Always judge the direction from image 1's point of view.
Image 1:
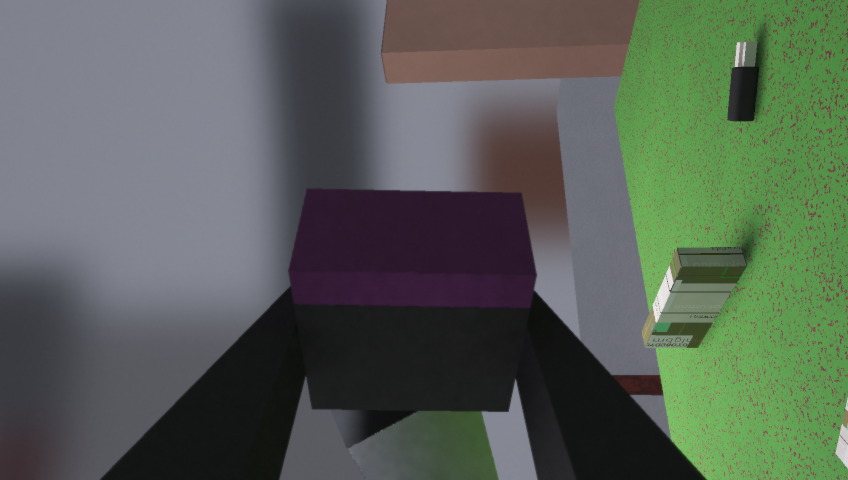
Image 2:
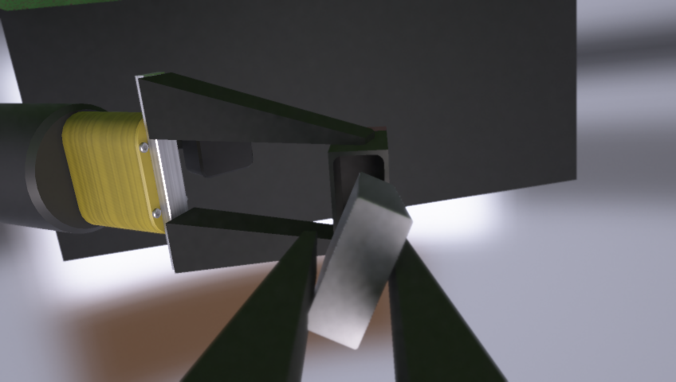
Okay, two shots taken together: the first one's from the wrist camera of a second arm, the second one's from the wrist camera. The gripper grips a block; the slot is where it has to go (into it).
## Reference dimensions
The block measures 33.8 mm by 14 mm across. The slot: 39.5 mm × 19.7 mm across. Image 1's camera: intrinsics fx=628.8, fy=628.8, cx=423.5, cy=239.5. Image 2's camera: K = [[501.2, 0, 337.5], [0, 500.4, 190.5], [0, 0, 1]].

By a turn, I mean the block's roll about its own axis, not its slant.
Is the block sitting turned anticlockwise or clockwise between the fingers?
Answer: Anticlockwise
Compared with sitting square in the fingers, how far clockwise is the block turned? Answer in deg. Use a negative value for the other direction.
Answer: -21
